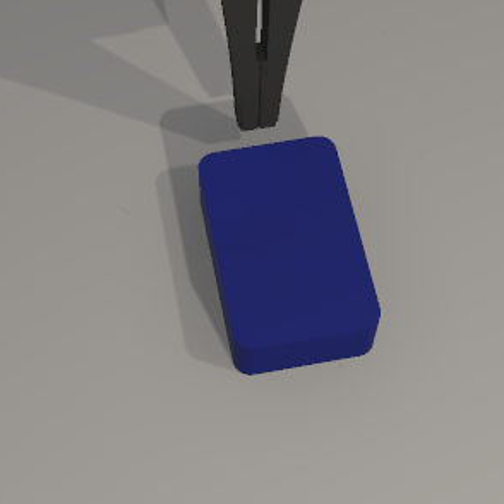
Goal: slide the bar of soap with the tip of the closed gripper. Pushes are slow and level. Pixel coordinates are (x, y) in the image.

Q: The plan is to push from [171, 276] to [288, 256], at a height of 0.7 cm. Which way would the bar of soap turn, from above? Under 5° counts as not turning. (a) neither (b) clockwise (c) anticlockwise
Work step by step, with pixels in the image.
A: In the image, it goes mostly right.
The center of mass is at [285, 252]. Projected to the push's height, it's at [284, 258].
The push's line passes through the center of mass.
Pushing right, through the center of mass, slides it with almost no turn.
Answer: a
